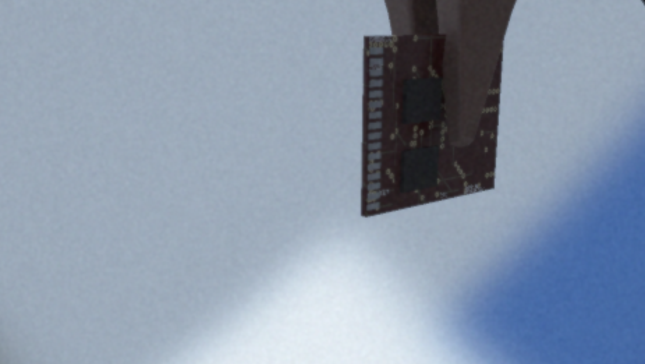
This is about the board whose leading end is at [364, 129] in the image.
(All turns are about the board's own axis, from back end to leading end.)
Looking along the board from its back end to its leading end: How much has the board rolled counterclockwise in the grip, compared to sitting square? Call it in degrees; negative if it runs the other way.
18

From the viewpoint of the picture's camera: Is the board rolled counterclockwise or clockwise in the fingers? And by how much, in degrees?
18° clockwise

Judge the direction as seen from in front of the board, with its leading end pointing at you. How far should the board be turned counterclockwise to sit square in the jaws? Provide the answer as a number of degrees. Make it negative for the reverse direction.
18

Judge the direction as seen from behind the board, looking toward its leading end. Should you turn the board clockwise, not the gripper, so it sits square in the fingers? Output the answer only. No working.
yes
